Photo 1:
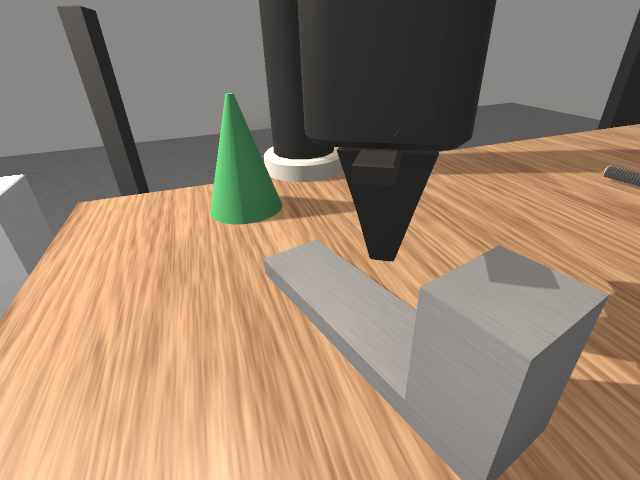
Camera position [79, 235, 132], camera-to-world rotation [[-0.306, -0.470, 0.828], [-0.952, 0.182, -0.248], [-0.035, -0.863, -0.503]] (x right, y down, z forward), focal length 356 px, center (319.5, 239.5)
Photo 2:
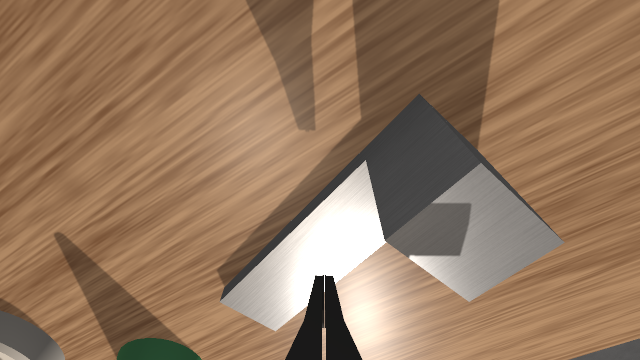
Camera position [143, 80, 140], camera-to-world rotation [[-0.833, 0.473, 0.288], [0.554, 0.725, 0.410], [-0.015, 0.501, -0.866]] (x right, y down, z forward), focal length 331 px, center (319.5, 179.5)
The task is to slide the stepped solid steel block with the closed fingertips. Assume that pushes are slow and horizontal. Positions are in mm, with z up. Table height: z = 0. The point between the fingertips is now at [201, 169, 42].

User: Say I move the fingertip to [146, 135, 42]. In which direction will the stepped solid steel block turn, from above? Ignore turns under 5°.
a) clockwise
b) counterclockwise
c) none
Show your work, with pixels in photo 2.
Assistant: The push goes from [324, 283] to [409, 156].
In photo 2, it goes mostly up.
The center of mass is at [381, 216]. Projected to the push's height, it's at [389, 247].
The push's line passes left of the center of mass.
Pushing up, left of the center of mass, turns it clockwise.
Answer: a

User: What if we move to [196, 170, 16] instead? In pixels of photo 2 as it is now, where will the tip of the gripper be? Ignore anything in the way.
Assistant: [335, 237]

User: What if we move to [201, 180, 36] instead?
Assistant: [338, 287]

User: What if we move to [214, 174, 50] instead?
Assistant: [305, 315]

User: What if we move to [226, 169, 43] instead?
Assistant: [276, 306]

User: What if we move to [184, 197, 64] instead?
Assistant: [402, 352]

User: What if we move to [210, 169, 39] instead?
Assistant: [307, 284]
